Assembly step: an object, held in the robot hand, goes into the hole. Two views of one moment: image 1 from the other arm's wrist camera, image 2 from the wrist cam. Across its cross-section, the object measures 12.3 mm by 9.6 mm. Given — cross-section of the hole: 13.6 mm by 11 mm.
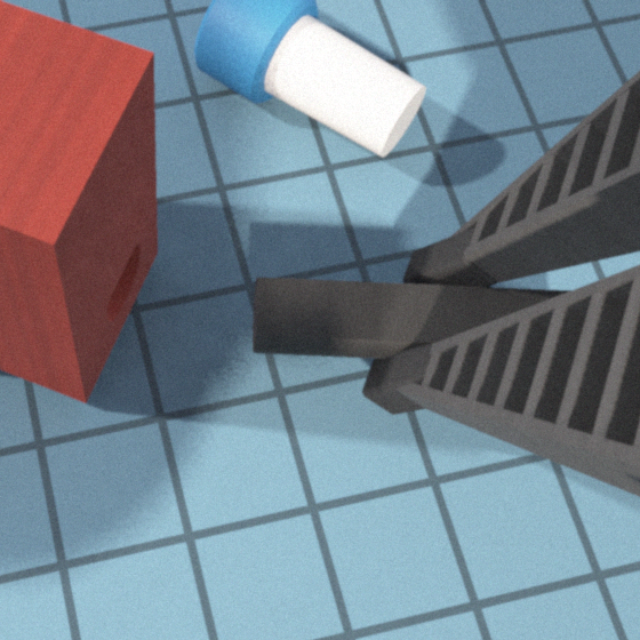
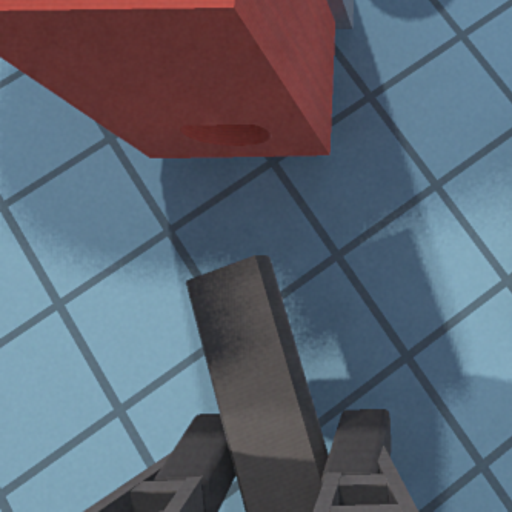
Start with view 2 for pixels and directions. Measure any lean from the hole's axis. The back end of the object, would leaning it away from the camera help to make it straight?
Yes

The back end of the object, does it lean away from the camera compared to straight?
No

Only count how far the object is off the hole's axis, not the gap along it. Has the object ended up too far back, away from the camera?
No

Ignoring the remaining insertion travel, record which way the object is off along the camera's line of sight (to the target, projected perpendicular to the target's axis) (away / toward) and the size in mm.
Toward, 2 mm

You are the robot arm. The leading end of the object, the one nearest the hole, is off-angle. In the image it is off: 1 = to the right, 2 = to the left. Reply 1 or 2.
2

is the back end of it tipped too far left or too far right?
right

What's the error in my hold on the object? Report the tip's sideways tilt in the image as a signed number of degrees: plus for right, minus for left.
-18°

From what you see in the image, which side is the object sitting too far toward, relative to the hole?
The right

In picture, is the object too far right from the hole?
Yes
